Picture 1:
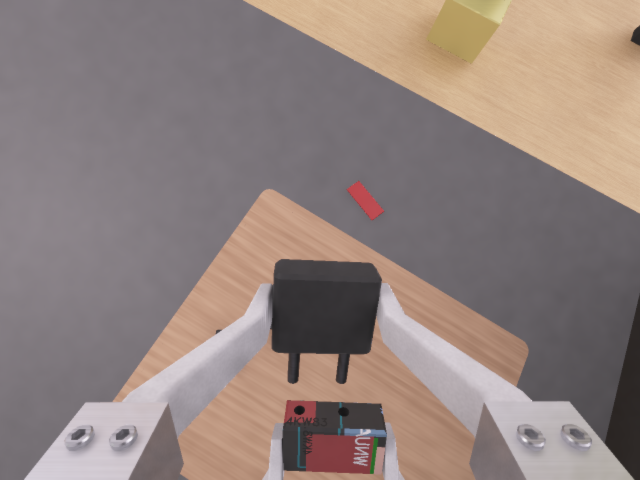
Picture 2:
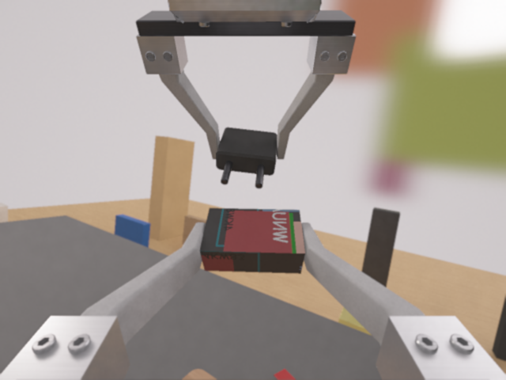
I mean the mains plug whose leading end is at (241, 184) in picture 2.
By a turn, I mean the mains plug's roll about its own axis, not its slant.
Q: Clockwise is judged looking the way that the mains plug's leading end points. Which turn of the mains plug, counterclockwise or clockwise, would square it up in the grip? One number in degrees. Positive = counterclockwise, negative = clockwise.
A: -4
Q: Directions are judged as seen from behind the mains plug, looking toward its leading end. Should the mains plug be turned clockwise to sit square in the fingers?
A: yes
